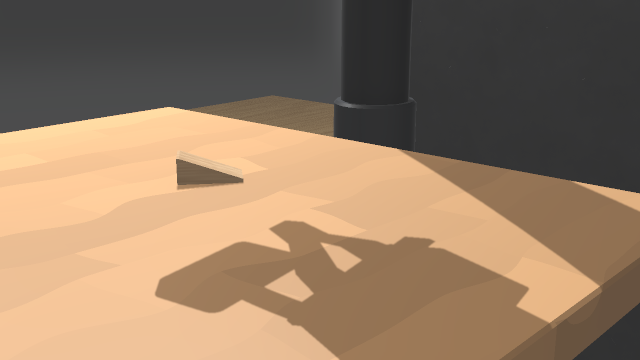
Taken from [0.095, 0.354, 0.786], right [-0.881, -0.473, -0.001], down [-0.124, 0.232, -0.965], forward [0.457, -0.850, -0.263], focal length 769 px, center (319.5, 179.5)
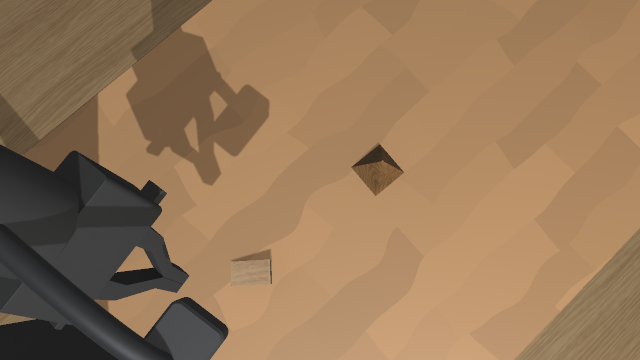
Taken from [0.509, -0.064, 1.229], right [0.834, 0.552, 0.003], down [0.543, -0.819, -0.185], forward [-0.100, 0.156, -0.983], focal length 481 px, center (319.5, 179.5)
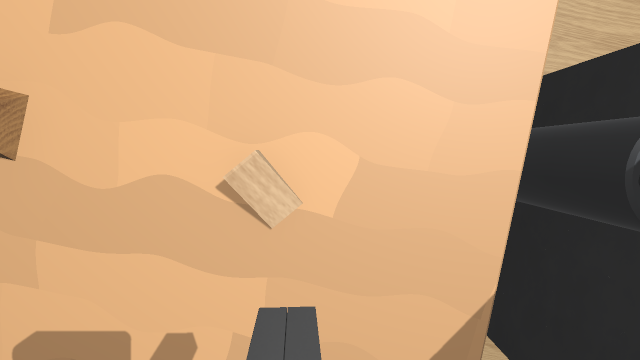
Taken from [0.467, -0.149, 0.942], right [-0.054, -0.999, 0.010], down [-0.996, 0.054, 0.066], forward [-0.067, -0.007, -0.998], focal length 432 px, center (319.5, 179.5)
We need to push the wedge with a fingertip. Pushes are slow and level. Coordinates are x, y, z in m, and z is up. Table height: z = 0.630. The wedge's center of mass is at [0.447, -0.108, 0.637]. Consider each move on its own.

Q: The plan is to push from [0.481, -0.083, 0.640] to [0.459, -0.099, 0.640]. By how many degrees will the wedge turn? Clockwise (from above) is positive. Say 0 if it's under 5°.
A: 0

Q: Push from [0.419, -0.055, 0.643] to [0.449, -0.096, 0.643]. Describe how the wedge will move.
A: It slides, and turns clockwise by about 25° (seen from above).

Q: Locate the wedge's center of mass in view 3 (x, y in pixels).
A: [259, 183]

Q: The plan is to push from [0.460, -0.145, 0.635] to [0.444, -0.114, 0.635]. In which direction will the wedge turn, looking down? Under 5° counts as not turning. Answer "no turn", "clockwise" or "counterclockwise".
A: clockwise

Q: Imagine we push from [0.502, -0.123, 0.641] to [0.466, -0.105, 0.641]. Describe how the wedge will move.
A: It slides, and turns counterclockwise by about 15° (seen from above).

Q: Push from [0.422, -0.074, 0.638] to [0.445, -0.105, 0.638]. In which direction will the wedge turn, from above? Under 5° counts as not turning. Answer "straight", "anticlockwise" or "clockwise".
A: straight

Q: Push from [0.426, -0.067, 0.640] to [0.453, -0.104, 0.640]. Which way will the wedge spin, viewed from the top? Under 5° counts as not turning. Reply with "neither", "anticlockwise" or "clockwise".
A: clockwise
